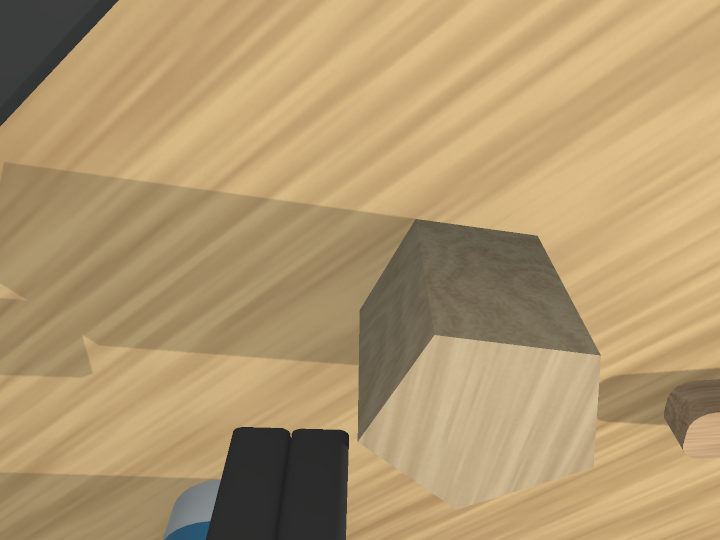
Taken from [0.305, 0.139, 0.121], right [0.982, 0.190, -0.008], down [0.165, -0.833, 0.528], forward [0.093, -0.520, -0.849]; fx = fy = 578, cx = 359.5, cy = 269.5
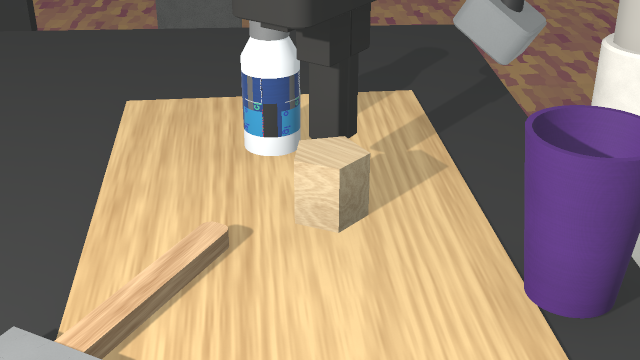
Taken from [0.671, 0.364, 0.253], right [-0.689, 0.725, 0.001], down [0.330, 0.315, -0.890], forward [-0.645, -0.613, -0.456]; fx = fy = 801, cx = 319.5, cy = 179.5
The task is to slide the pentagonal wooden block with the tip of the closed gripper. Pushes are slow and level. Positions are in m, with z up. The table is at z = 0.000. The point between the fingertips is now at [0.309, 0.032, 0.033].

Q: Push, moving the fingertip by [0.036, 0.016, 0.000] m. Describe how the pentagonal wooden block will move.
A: It slides, and turns counterclockwise by about 20° (seen from above).

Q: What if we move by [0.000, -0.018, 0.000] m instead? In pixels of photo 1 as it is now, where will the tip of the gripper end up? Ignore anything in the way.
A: [283, 510]
